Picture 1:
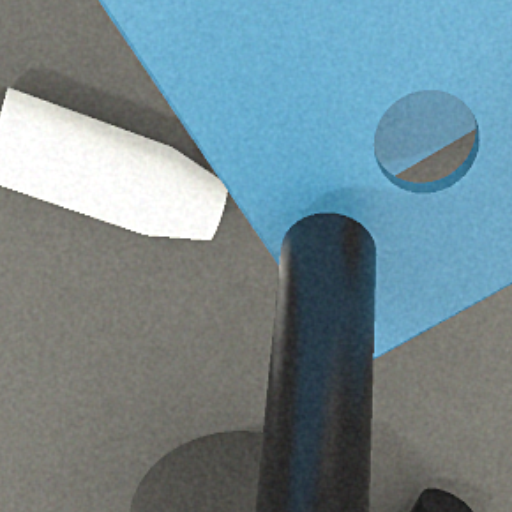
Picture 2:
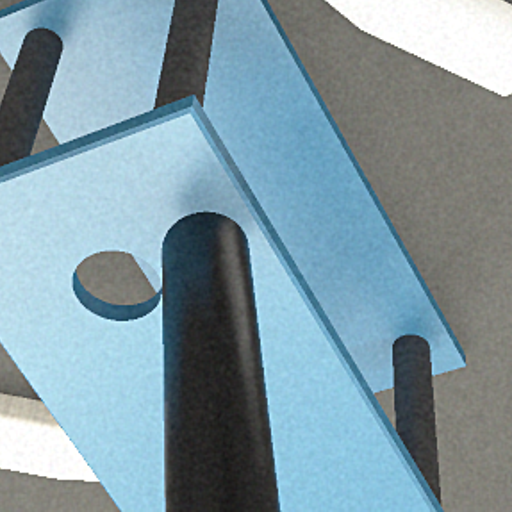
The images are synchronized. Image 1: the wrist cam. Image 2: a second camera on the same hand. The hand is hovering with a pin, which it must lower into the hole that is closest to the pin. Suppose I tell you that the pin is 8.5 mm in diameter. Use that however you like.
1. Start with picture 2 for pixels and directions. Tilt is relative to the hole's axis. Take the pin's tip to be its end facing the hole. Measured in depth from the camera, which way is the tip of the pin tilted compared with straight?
Away from the camera
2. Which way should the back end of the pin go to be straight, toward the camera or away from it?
Away from the camera, by 11°.
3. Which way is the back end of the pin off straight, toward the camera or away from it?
Toward the camera, by 11°.
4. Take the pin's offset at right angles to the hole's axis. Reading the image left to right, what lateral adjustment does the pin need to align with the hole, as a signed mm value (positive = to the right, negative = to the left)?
-8 mm
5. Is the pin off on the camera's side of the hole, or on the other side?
the camera's side
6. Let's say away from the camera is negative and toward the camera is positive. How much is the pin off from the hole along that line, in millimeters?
+9 mm
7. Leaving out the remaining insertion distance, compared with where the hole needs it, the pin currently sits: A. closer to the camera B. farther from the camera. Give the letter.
A
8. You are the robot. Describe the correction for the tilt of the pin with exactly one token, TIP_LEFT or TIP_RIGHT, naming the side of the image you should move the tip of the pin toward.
TIP_RIGHT
